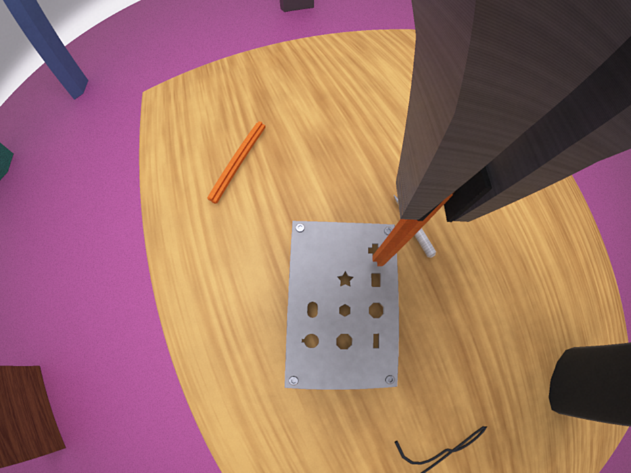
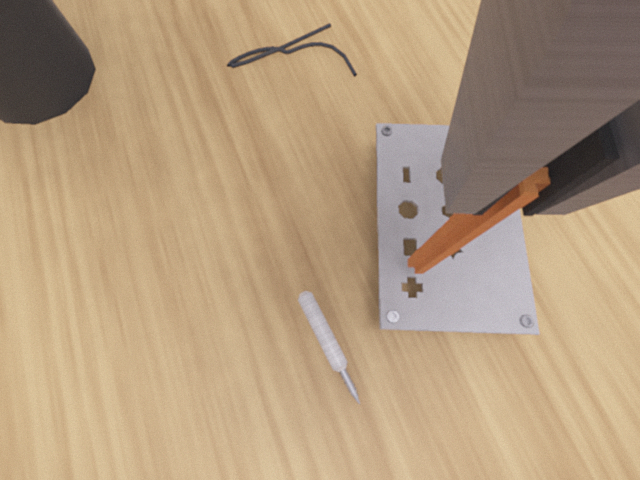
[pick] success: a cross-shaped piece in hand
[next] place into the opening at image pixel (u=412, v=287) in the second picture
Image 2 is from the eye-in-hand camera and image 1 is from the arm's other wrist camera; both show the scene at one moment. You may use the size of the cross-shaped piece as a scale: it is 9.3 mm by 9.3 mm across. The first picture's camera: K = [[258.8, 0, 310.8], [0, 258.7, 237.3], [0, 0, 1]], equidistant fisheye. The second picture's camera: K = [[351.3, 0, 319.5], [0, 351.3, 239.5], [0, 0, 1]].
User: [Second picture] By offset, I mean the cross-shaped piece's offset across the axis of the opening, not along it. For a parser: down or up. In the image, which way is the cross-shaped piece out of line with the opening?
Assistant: up
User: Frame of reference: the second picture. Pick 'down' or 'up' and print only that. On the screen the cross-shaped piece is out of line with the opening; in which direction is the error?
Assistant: up
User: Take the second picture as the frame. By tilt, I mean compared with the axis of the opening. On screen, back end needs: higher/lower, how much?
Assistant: Higher, 2.4°
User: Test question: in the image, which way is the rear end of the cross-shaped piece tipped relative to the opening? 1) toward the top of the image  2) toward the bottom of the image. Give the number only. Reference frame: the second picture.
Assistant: 2
